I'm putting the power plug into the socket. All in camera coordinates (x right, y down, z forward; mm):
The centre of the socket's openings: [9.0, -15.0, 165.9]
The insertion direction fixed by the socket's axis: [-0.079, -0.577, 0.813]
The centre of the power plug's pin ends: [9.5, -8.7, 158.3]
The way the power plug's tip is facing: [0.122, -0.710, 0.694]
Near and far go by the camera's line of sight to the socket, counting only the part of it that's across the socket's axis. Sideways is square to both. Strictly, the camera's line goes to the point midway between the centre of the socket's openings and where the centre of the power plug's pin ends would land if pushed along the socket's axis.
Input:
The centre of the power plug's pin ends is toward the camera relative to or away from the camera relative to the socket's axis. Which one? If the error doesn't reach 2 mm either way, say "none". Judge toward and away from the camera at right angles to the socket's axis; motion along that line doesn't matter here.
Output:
none
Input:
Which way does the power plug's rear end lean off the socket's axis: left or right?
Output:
Left
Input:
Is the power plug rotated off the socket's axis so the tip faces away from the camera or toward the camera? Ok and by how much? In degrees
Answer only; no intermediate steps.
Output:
7° toward
